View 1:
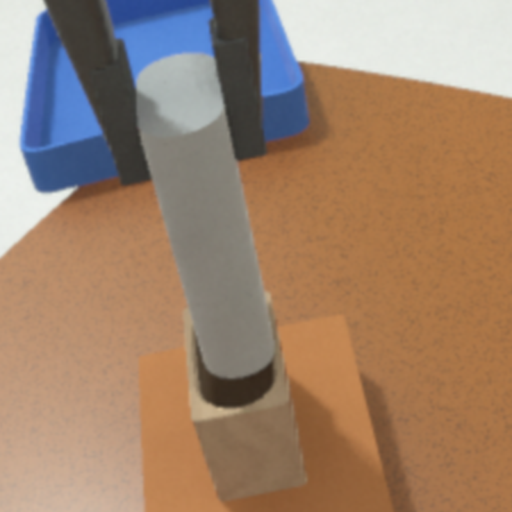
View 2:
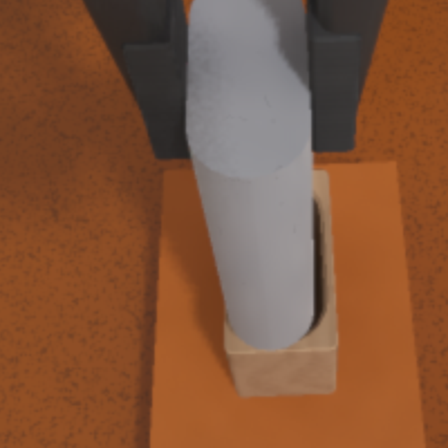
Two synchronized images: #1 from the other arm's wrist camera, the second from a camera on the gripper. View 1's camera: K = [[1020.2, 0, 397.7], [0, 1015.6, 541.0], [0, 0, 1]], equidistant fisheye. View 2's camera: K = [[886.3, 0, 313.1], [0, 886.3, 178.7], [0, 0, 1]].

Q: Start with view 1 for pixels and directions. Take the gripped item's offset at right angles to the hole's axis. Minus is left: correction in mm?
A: -2.3 mm
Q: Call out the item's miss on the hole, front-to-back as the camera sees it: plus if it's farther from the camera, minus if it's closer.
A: +4.2 mm
